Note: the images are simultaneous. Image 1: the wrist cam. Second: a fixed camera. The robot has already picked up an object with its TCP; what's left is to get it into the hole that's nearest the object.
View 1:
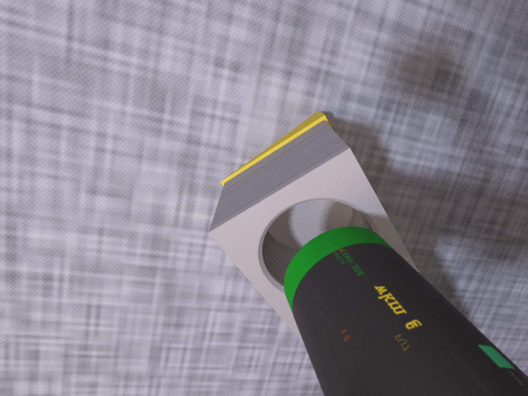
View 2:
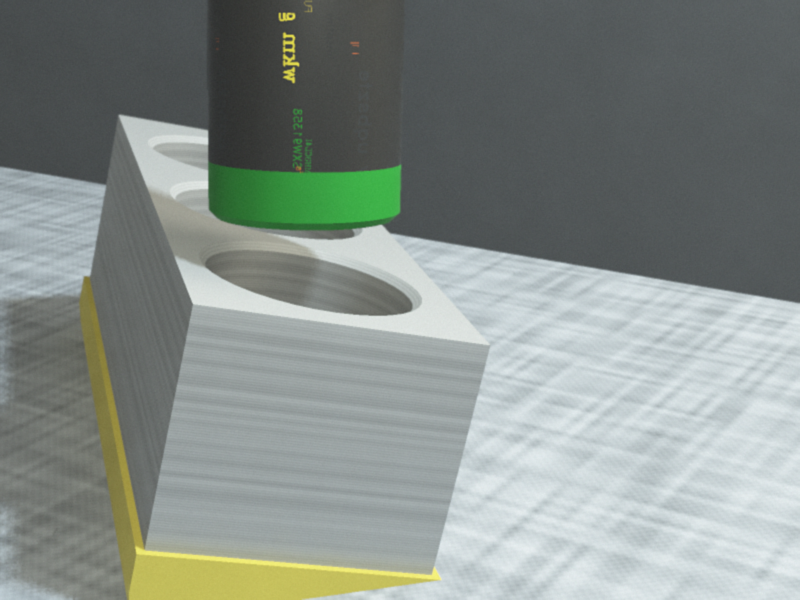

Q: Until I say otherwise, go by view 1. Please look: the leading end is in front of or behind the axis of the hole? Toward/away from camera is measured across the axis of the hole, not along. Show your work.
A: View 1: leading end at (336, 272), hole at (319, 253)
View 2: leading end at (304, 217), hole at (311, 276)
Let g be the gap along the axis, d the offset away from view 1's camera, and s the offset to the right in view 1
s ≈ 4.9 mm
In view 1 it looks 9.7 mm out along the axis: 0.59 g + 0.81 d - 0.02 s = 9.7
In view 2 it looks 14.1 mm out along the axis: 0.97 g + 0.26 d = 14.1
Solving: g = 14.0 mm, d = 1.9 mm
=> behind
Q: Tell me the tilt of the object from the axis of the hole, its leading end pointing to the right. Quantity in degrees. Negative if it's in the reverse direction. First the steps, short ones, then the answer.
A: Leading end at (336, 272)
50 mm back along its center line: (411, 385)
If it were straight, that would be at (375, 388)
The difference has a component of 36.5 px to the right
At about 3.69 px/mm, that's 36.5 / 3.69 = 9.9 mm
Its back end leans asin(9.9 / 50) = 11° that way, so its leading end points to the left
=> -11
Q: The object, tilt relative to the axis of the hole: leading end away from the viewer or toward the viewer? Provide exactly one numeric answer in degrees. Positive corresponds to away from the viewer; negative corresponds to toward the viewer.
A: -4
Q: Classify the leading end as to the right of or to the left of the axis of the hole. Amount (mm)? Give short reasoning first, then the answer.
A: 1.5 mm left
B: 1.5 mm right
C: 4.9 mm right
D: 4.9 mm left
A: Leading end at (336, 272), hole at (319, 253)
Gap along the axis ≈ 14.1 mm
Pushed straight in, it lands at (330, 253)
Its miss has a component of 10.5 px to the right
Scale that way ≈ 2.16 px/mm
Offset = 10.5 / 2.16 = 4.9 mm
=> C
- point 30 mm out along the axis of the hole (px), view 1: (331, 299)
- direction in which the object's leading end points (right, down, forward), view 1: [-0.21, -0.41, 0.89]
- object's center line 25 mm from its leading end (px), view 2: (305, 116)
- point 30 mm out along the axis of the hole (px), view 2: (336, 161)
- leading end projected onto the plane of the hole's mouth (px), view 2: (293, 270)
